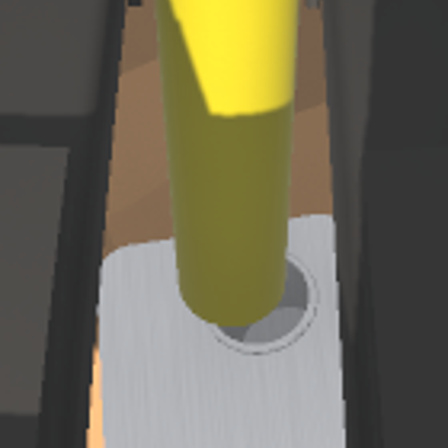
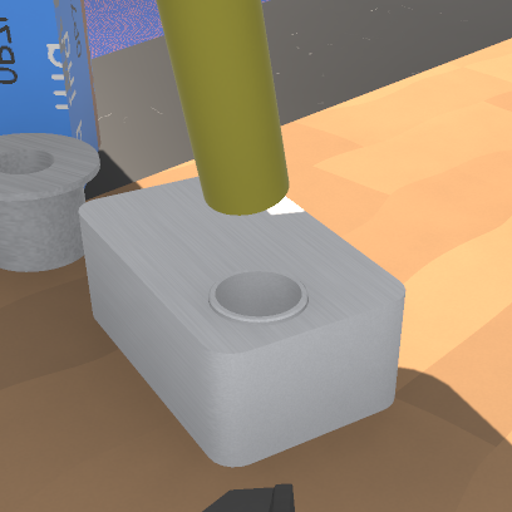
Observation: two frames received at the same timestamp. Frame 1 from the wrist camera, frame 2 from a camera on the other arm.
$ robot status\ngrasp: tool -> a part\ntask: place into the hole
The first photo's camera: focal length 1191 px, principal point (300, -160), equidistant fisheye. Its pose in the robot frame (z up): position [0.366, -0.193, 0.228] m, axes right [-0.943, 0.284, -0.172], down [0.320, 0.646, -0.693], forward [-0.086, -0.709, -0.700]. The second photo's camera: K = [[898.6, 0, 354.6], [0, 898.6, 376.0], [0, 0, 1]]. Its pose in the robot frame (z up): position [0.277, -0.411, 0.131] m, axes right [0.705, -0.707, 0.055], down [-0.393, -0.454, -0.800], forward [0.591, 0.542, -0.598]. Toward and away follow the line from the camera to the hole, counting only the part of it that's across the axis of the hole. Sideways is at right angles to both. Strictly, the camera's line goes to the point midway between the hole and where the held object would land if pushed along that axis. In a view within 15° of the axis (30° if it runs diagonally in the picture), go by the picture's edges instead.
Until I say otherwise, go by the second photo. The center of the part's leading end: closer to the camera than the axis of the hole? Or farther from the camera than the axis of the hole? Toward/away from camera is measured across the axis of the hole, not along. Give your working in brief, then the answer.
The second photo: tip at (246, 188), hole at (258, 293)
The first photo: tip at (231, 280), hole at (259, 298)
Let g be the gap along the axis, d the offset away from the second photo's camera, and s the offset to the right in the second photo
s ≈ -2.2 mm
In the second photo it looks 20.9 mm out along the axis: 0.85 g + 0.52 d = 20.9
In the first photo it looks 4.6 mm out along the axis: 0.43 g - 0.59 d + 0.68 s = 4.6
Solving: g = 21.4 mm, d = 5.2 mm
Answer: farther
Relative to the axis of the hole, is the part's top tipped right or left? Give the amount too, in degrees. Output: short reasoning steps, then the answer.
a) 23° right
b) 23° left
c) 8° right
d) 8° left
Tip at (246, 188)
30 mm back along its center line: (218, 48)
If it were straight, that would be at (243, 34)
The difference has a component of 24.7 px left
At about 5.67 px/mm, that's 24.7 / 5.67 = 4.4 mm
Its top leans asin(4.4 / 30) = 8° that way, so its tip points right
Answer: d
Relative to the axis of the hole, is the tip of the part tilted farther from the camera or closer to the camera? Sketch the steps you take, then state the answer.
If it were straight, the part would be seen about 65° from end-on
It's seen about 55° from end-on
Its top leans 65 - 55 = 10° closer to the camera, so its tip points farther from the camera
Answer: farther
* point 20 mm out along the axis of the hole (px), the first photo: (234, 252)
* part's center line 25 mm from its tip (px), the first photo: (230, 195)
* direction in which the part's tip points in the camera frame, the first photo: [-0.03, 0.78, 0.63]
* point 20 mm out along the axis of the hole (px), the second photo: (257, 206)
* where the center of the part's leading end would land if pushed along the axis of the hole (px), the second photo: (248, 280)
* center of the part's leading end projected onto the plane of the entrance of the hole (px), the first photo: (258, 327)
